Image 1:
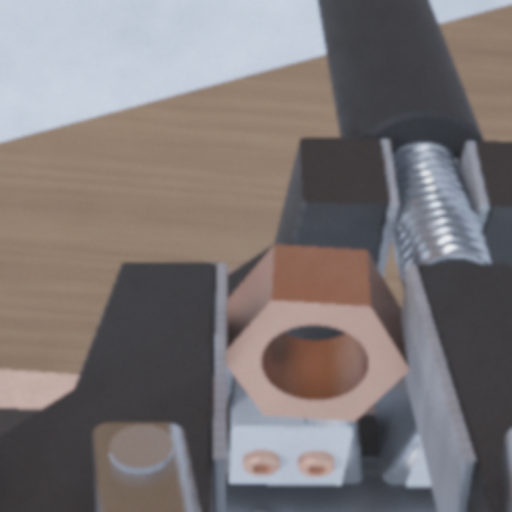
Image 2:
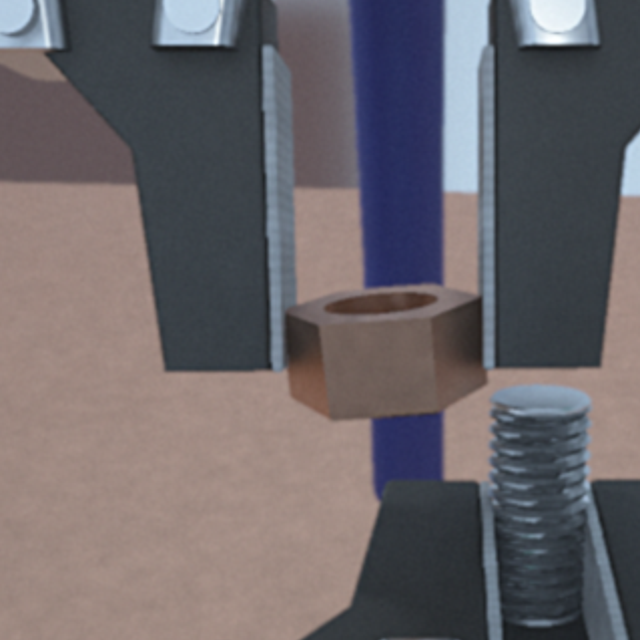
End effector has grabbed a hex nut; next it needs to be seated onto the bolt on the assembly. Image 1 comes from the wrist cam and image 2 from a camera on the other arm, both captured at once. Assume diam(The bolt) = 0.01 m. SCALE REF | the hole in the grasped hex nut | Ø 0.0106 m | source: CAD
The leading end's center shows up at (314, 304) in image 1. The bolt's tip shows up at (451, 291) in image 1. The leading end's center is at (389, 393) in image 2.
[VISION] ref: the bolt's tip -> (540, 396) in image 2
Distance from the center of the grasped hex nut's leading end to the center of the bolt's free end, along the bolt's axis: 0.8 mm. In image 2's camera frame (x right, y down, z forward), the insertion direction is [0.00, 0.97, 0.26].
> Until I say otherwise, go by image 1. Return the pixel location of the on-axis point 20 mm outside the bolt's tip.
(492, 439)

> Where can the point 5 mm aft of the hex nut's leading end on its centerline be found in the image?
(314, 338)

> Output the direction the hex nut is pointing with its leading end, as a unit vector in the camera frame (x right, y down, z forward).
[0.07, -0.59, 0.80]

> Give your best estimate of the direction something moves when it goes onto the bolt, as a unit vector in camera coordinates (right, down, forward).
[0.00, -0.57, 0.82]

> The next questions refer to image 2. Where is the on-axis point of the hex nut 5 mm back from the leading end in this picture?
(384, 340)

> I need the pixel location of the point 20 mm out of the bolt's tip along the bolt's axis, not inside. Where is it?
(544, 180)

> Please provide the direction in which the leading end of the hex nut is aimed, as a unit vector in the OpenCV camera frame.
[0.07, 0.96, 0.28]

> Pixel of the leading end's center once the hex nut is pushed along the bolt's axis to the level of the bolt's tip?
(389, 401)

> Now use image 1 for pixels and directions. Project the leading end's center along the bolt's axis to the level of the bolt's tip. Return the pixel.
(314, 299)

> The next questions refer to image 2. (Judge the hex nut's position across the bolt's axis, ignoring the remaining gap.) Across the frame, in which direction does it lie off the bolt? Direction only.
left

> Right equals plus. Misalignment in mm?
-14.2 mm

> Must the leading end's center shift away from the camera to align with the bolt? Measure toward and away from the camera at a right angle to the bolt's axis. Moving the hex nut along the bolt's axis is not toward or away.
yes

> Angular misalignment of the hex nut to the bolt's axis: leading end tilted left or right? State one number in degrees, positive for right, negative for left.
4

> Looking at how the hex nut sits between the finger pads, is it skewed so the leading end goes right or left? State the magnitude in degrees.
right, 4°

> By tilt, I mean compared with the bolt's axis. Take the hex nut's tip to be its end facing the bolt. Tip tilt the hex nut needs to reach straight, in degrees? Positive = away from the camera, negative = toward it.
-2°
